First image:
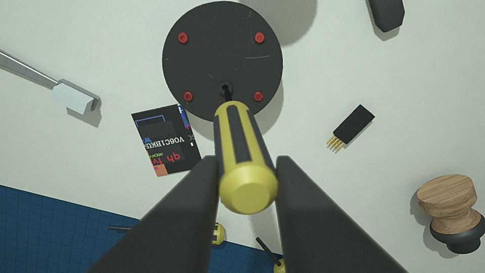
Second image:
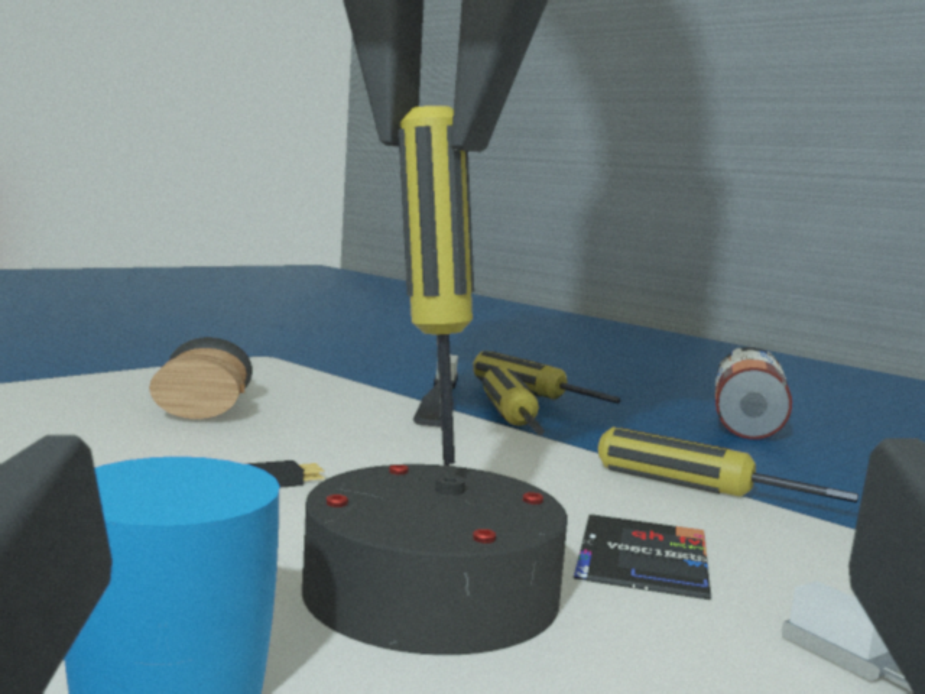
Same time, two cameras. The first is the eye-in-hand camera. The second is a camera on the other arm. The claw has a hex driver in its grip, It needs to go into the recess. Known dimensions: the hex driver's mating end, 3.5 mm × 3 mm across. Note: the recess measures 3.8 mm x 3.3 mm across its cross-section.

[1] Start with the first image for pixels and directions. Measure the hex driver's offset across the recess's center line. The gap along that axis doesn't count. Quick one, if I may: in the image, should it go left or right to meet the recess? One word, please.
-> left
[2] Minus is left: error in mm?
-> 1 mm
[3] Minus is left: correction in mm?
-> -1 mm
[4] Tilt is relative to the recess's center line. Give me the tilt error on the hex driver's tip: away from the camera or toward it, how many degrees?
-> Away from the camera, 2°
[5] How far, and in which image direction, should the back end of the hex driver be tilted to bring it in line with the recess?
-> 7° to the left
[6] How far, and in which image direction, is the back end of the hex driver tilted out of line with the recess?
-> 7° to the right
